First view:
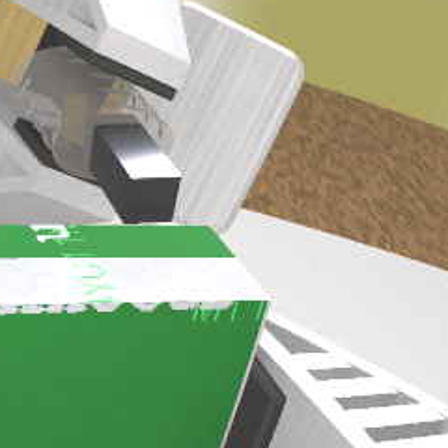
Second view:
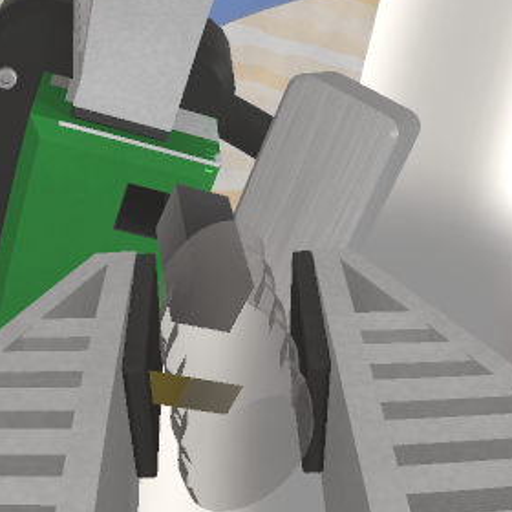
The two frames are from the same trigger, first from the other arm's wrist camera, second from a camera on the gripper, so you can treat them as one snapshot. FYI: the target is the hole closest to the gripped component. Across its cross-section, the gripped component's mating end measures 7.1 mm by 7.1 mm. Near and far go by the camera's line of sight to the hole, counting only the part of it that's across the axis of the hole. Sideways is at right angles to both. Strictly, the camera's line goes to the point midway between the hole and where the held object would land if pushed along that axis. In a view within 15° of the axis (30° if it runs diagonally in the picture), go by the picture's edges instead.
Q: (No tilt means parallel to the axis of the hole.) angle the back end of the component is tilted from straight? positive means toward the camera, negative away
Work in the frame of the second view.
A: -4°

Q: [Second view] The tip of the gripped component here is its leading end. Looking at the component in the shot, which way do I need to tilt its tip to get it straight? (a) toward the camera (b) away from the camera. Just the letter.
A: b

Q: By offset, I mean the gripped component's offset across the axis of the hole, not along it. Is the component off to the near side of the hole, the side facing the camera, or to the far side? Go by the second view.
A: near

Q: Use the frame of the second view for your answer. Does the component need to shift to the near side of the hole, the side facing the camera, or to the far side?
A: far

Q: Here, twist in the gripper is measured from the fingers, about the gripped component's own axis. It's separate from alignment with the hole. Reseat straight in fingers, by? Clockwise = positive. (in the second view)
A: -24°

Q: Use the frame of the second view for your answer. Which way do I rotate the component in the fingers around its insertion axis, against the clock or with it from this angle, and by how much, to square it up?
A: Against the clock, 24°

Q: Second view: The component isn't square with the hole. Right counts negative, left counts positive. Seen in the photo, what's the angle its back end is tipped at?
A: -6°

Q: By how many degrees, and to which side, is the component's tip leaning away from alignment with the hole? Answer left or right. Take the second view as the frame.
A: 6 degrees, left

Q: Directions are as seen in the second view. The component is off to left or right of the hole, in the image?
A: Right

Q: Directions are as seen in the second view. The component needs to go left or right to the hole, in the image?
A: Left

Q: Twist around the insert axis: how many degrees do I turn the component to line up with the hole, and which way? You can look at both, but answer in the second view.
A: 4°, counterclockwise

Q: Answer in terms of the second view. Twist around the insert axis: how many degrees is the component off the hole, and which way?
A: 4°, clockwise

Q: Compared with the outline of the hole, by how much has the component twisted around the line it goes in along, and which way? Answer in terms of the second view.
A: Clockwise, 4°.
